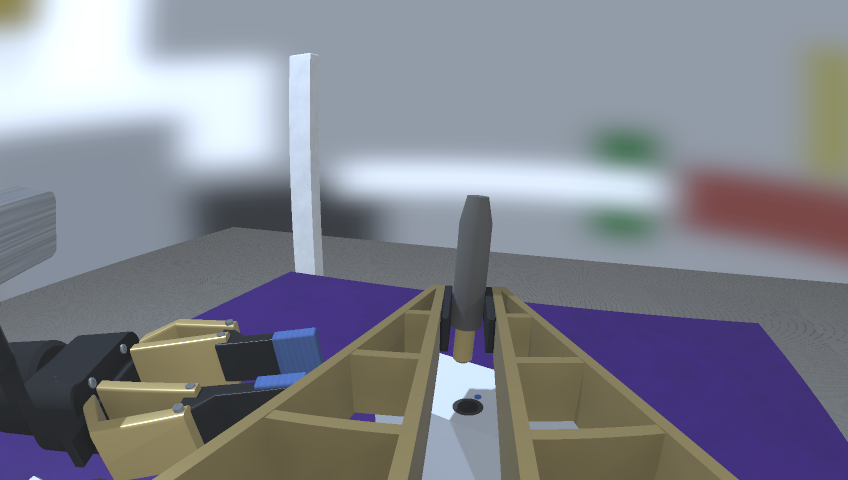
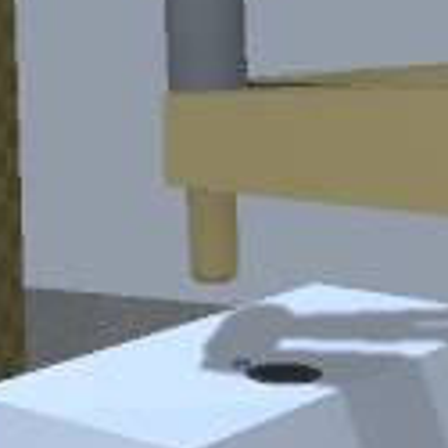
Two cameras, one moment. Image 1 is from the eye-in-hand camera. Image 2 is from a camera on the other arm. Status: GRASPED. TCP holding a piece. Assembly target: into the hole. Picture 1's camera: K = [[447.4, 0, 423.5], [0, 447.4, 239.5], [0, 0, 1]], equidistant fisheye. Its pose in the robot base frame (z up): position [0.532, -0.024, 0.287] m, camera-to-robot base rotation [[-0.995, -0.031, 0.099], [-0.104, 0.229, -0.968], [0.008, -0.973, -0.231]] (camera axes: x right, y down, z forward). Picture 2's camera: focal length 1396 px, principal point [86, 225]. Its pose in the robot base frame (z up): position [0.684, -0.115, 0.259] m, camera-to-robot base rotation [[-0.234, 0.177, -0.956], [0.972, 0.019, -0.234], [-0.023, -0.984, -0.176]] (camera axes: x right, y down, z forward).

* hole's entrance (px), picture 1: [467, 406]
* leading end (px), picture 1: [462, 360]
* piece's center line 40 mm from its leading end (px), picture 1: [476, 221]
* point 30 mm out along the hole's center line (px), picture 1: [473, 309]
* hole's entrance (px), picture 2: [283, 373]
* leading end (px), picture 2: [214, 280]
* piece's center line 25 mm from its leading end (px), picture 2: [206, 54]
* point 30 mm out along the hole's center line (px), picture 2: [283, 108]
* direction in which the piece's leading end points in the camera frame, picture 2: [0.05, 0.99, 0.11]
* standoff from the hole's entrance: 11.0 mm
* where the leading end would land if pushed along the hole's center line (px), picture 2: [215, 376]
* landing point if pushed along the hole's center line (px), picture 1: [460, 392]
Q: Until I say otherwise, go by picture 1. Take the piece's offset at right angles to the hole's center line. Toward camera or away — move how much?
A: 7.4 mm toward the camera.
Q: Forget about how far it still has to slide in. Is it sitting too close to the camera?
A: No
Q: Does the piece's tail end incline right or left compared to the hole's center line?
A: right
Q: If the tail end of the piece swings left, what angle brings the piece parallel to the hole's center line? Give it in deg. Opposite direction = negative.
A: 3
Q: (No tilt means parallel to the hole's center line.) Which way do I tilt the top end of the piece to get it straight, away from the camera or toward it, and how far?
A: Toward the camera, 2 degrees
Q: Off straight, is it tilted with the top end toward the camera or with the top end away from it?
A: Top away
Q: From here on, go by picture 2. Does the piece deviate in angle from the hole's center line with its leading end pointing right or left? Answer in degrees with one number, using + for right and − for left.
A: 2
